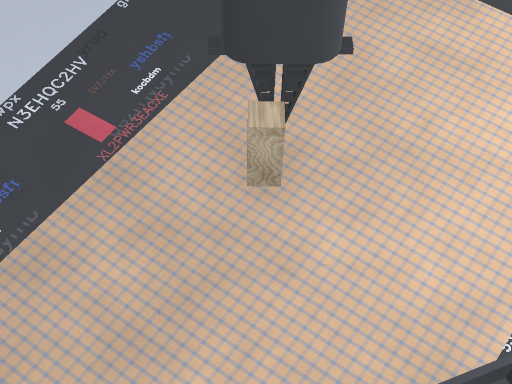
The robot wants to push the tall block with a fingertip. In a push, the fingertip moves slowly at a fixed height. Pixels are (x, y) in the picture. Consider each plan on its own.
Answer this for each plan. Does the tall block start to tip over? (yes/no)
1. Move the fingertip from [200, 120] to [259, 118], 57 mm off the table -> yes
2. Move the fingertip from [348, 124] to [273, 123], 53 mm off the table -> yes
